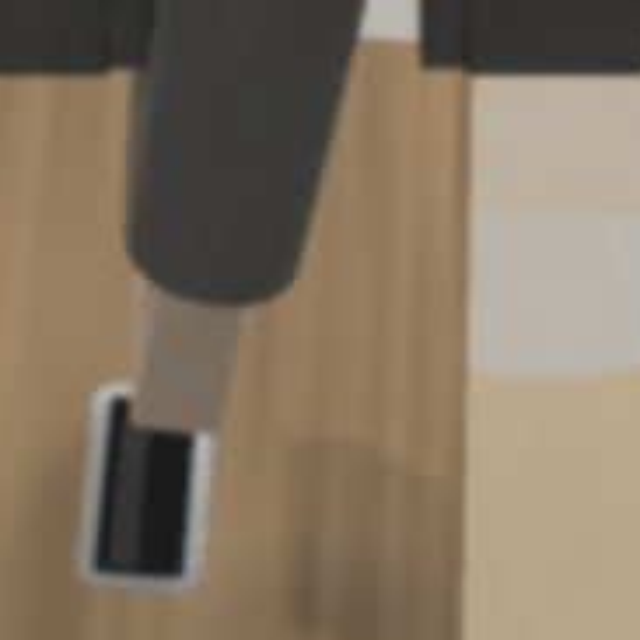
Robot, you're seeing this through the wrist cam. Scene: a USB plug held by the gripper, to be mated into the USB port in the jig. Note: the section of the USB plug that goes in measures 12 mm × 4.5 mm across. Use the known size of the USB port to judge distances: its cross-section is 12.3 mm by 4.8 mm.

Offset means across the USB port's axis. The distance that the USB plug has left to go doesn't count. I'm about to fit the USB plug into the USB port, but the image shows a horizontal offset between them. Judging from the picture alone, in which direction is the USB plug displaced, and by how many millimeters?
Right, 1 mm.
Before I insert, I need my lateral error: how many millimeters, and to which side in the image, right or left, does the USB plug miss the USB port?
1 mm, right
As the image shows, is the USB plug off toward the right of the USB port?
Yes
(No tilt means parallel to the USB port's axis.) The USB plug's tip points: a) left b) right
a
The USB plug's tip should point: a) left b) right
b
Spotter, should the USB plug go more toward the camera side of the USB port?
Yes
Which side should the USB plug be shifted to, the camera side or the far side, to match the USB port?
The camera side, 3 mm.
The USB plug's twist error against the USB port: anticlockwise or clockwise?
The twist error is anticlockwise.
